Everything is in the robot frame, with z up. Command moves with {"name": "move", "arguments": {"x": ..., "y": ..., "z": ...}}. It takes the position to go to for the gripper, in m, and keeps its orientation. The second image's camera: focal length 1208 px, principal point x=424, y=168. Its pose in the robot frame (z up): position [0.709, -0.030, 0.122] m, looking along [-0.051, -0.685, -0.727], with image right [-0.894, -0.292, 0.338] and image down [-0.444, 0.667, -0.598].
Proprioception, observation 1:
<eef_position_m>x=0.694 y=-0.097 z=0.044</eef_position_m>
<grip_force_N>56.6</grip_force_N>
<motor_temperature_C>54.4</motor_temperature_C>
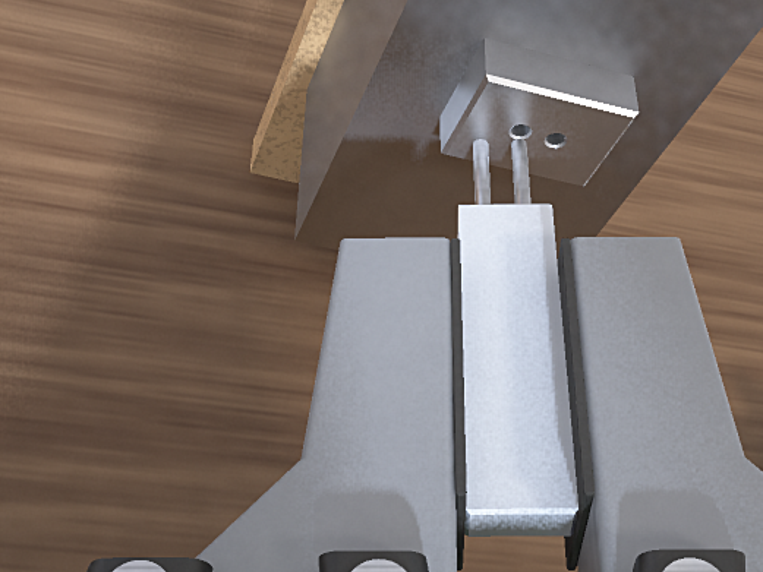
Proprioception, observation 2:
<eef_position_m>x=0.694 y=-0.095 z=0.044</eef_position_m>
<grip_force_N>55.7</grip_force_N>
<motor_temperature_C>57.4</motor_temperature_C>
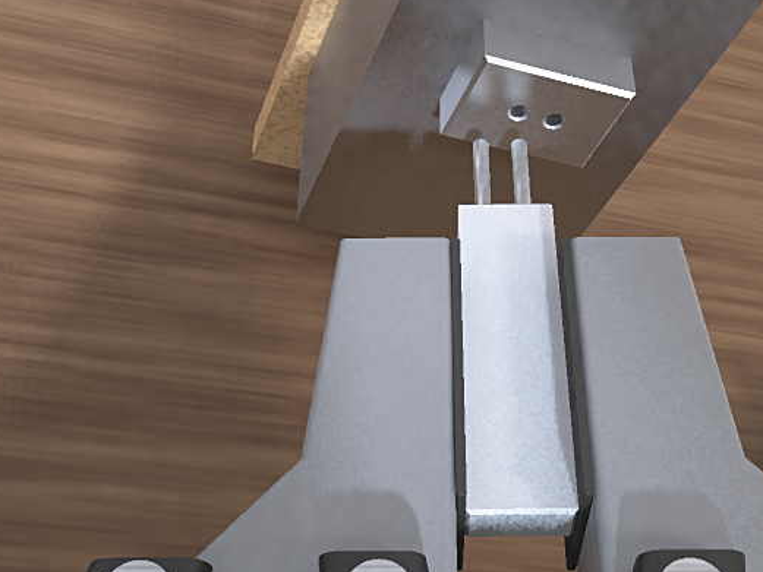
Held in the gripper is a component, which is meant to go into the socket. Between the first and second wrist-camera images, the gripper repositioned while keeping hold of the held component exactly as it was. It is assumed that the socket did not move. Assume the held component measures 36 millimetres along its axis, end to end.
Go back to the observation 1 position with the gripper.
{"name": "move", "arguments": {"x": 0.694, "y": -0.097, "z": 0.044}}
